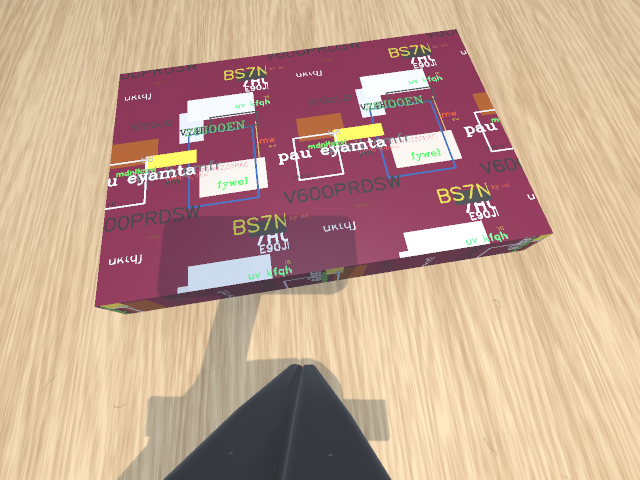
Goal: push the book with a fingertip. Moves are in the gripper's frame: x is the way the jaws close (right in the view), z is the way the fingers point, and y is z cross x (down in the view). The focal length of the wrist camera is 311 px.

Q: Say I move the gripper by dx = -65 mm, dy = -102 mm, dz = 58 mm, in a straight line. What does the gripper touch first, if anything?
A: The book
